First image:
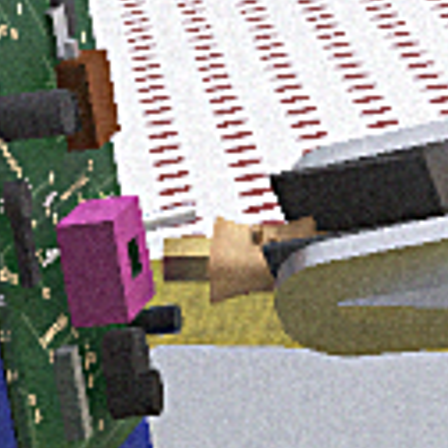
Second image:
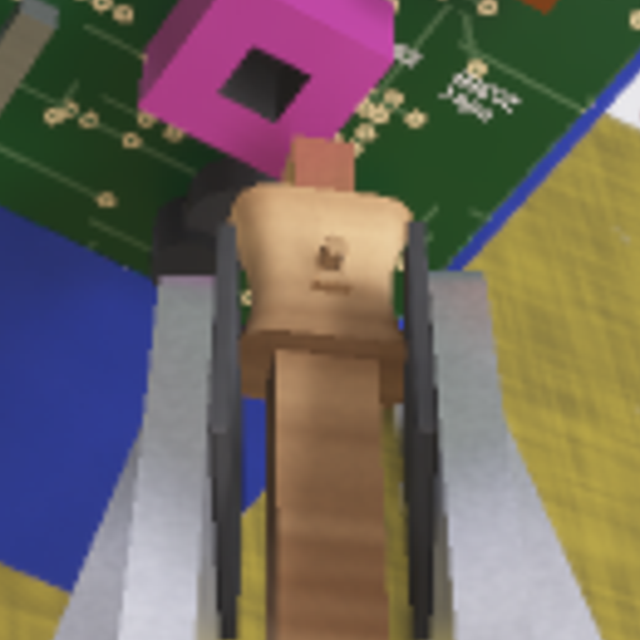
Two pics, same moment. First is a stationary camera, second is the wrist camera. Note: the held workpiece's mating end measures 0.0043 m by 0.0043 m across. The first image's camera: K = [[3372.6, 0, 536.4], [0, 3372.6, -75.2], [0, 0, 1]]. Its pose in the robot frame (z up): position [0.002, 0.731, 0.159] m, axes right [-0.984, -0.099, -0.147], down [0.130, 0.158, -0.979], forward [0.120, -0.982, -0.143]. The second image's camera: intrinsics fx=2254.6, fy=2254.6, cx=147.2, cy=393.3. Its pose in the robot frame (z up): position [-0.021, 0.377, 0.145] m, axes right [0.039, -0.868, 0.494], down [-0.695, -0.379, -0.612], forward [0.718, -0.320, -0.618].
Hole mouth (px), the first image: x=134, y=257
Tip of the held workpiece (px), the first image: x=163, y=259
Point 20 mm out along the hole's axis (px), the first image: x=288, y=239
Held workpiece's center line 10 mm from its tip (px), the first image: x=242, y=259
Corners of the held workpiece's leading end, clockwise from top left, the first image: x=164, y=236, x=166, y=263, x=163, y=283, x=161, y=255
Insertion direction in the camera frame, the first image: [-0.98, 0.12, 0.16]
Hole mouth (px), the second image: x=264, y=84
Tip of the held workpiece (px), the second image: x=317, y=158
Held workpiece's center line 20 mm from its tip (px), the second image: x=322, y=385
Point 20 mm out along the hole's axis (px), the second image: x=253, y=266
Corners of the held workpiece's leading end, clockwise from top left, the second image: x=293, y=134, x=353, y=141, x=340, y=181, x=282, y=174
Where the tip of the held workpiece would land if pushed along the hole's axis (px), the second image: x=318, y=141
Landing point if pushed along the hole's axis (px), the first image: x=148, y=261
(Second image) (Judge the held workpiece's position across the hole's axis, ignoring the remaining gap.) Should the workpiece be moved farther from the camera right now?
No
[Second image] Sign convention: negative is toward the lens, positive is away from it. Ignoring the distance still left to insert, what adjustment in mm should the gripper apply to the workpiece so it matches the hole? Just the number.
-4.7
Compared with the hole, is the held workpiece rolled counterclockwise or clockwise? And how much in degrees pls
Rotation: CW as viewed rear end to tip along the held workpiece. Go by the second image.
21 degrees counterclockwise
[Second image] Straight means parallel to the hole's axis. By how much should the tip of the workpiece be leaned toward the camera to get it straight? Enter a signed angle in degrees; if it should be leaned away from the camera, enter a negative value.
-11°
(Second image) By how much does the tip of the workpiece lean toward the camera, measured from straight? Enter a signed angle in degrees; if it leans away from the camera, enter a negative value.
11°
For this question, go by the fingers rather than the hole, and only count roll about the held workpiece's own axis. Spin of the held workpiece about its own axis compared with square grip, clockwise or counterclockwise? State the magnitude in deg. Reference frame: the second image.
12 degrees clockwise
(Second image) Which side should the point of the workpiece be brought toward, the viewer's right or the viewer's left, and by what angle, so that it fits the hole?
The viewer's right, 2°
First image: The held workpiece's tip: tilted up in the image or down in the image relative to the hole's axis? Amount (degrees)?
6 degrees up
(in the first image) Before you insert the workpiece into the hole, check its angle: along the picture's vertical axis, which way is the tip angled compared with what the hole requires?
Up
